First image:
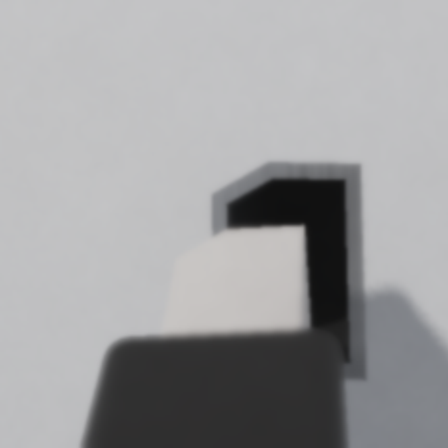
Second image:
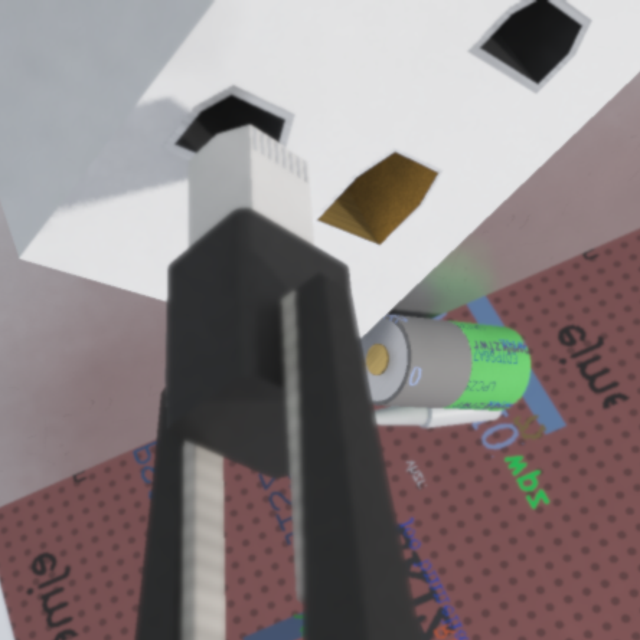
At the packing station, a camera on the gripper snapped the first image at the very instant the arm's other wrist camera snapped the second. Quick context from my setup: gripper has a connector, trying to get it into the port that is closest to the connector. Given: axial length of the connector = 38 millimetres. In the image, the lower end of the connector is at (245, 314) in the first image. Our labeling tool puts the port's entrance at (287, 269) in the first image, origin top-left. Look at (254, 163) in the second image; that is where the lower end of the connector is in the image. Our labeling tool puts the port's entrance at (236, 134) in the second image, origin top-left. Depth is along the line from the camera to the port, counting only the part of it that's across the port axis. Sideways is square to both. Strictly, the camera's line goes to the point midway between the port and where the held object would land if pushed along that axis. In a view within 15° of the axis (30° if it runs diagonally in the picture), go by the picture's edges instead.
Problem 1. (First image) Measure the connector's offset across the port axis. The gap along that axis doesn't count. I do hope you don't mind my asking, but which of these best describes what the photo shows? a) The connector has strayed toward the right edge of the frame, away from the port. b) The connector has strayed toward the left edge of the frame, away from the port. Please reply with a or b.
b
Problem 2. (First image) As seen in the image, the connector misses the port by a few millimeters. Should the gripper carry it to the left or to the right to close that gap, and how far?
To the right, 1.1 mm
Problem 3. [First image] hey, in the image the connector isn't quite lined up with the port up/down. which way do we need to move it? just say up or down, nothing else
up
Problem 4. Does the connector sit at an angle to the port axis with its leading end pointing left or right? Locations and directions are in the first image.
left
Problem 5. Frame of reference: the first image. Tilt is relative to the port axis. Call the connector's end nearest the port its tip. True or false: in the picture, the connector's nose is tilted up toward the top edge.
True
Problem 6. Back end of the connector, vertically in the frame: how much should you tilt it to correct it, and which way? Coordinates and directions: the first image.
13°, up
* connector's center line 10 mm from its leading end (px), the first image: (237, 395)
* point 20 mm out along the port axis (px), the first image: (205, 352)
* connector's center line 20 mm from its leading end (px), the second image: (259, 292)
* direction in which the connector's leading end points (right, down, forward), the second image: [0.00, -0.83, 0.55]
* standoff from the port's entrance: 7.4 mm
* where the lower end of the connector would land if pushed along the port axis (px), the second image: (234, 124)
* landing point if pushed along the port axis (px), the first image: (273, 286)
